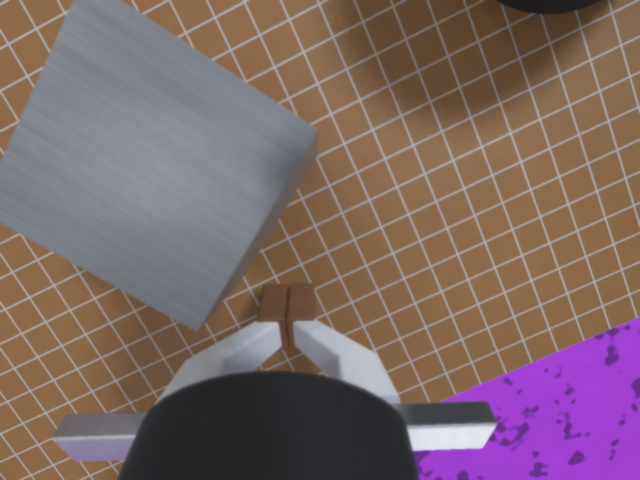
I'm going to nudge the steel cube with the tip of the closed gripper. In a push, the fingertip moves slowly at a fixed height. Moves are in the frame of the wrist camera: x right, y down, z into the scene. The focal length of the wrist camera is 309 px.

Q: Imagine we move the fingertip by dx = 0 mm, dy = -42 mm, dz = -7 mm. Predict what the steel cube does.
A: It slides, and turns counterclockwise by about 15° (seen from above).

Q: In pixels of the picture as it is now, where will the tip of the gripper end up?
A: (288, 183)

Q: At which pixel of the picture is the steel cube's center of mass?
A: (194, 175)

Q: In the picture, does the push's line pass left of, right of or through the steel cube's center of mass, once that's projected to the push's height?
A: Right of it
